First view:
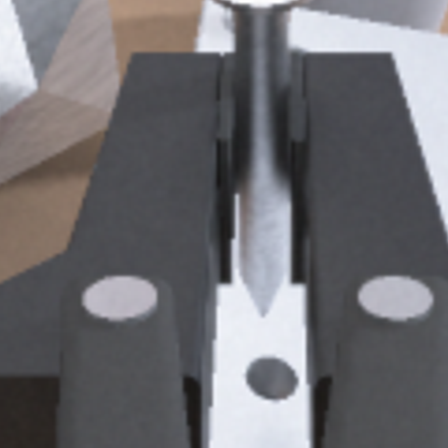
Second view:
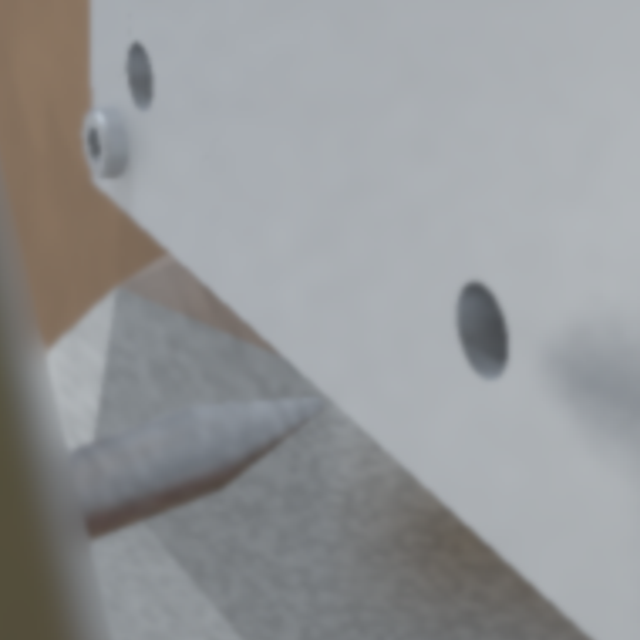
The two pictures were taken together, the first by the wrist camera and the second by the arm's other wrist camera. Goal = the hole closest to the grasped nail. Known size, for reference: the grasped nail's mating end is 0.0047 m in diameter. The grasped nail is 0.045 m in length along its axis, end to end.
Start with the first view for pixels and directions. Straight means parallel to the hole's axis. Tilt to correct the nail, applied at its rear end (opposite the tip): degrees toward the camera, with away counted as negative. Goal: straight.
-5°

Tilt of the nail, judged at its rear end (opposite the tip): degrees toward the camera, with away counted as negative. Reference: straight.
5°

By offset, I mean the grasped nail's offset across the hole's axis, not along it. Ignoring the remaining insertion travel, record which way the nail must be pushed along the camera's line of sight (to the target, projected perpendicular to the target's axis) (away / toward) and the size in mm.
Away, 1 mm

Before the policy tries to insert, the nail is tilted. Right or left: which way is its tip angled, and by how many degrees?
Right, 10 degrees

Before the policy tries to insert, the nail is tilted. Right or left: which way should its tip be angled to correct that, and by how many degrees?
Left, 10 degrees

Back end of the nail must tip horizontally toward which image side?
Right

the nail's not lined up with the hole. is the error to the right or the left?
to the left

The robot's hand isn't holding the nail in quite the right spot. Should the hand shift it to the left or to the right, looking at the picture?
It should shift it to the right.

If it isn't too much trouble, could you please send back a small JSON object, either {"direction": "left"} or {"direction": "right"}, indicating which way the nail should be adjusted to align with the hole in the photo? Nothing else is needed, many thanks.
{"direction": "right"}
